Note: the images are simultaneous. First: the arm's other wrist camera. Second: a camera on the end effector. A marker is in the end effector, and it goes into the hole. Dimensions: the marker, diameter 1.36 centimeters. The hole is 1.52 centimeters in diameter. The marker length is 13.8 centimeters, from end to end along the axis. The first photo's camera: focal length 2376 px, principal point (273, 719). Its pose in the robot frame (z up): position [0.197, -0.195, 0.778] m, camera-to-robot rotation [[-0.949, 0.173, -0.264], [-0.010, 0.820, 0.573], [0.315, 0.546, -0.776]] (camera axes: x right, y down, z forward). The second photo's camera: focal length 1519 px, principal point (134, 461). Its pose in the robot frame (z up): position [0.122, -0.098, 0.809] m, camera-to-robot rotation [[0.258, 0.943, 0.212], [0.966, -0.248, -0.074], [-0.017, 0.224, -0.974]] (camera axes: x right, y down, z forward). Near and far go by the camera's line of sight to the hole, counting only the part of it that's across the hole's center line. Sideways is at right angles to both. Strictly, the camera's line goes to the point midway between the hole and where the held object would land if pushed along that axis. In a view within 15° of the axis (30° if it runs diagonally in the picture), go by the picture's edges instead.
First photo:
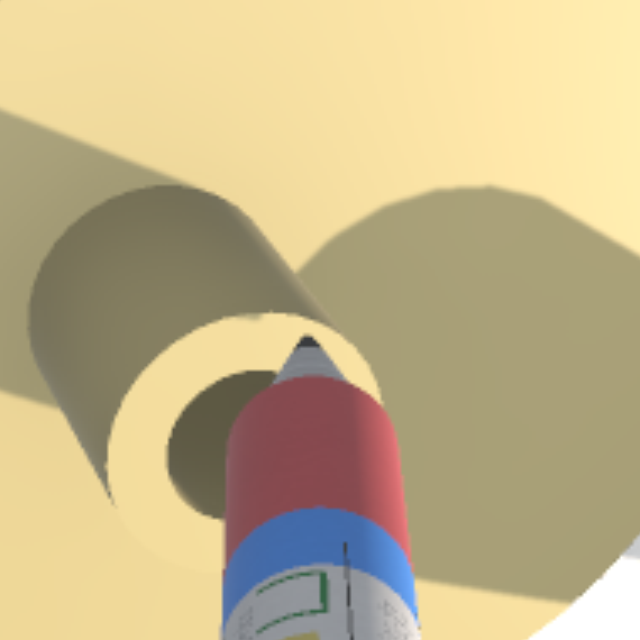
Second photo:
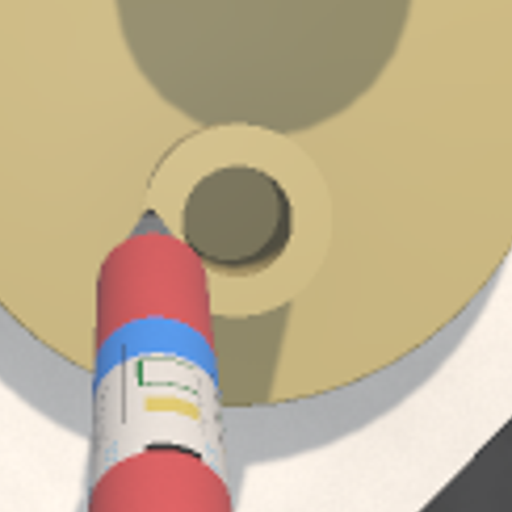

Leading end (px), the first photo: (307, 342)
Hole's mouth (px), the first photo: (247, 446)
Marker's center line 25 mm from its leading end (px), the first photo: (313, 465)
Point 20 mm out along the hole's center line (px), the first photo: (320, 556)
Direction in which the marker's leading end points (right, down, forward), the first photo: [0.00, -0.52, 0.85]
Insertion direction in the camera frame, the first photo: [-0.32, -0.55, 0.78]
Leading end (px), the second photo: (149, 213)
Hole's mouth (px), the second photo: (237, 221)
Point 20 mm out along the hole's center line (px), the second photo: (245, 233)
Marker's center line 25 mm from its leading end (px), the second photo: (152, 291)
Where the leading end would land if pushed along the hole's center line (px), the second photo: (150, 211)
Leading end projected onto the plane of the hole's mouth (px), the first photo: (295, 326)

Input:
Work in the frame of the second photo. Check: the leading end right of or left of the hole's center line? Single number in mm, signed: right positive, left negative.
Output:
-12.0

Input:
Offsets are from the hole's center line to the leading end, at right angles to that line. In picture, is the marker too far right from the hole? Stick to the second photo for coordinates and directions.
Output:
No

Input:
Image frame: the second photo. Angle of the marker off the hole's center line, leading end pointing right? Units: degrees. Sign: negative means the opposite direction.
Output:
-1

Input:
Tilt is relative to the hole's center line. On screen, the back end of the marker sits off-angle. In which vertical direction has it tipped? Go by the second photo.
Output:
Down

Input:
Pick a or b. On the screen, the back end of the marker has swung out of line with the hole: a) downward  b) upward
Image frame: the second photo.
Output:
a

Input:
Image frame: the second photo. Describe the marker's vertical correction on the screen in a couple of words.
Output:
Move it down

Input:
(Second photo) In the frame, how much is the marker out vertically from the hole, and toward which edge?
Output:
1.4 mm, toward the top edge
